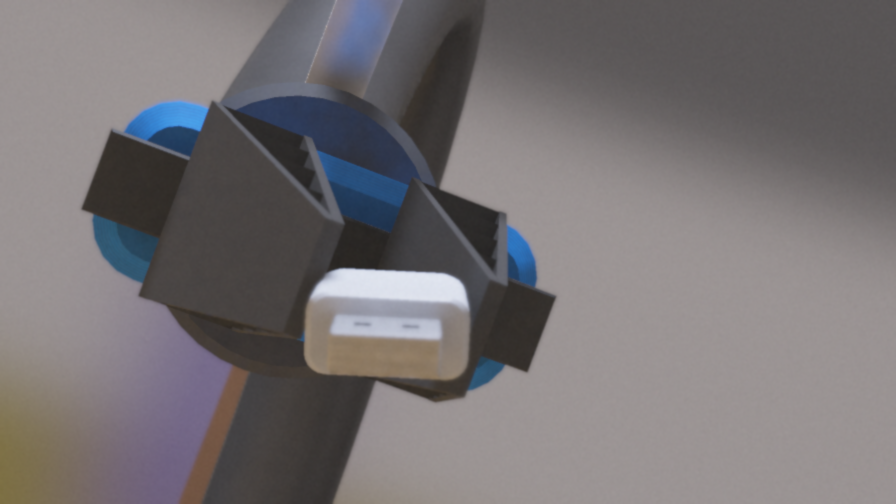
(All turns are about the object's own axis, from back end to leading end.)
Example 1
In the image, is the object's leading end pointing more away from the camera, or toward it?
toward

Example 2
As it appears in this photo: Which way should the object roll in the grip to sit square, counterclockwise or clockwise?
clockwise

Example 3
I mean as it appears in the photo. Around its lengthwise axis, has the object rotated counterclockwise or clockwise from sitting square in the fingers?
counterclockwise
